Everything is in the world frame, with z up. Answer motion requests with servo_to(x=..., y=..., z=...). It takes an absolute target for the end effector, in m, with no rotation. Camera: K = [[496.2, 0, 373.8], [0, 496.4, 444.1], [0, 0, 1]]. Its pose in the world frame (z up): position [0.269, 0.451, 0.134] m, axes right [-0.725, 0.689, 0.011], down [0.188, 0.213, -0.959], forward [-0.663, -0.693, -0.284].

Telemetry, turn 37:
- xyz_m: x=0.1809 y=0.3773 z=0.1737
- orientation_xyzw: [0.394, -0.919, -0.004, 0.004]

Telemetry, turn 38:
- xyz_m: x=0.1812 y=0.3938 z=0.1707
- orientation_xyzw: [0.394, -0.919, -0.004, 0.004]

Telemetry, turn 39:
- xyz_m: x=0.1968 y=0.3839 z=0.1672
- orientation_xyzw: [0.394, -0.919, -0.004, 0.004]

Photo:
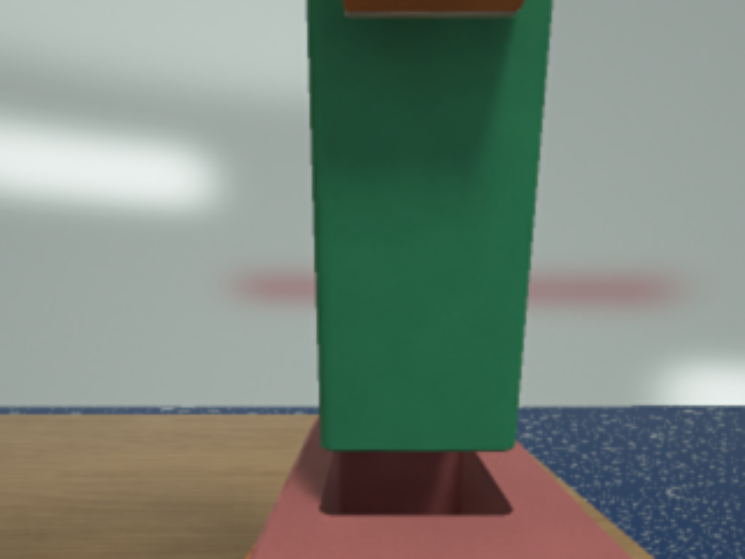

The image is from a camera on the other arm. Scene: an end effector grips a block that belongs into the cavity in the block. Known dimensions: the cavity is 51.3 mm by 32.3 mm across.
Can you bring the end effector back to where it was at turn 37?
servo_to(x=0.1809, y=0.3773, z=0.1737)

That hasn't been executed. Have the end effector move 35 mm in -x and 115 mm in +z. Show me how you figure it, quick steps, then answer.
Now at x=0.1968 y=0.3839 z=0.1672
Move by x=-0.0350 y=0.0000 z=0.1150
x: 0.1968 - 0.0350 = 0.1618
y: 0.3839 + 0.0000 = 0.3839
z: 0.1672 + 0.1150 = 0.2822
So: servo_to(x=0.1618, y=0.3839, z=0.2822)
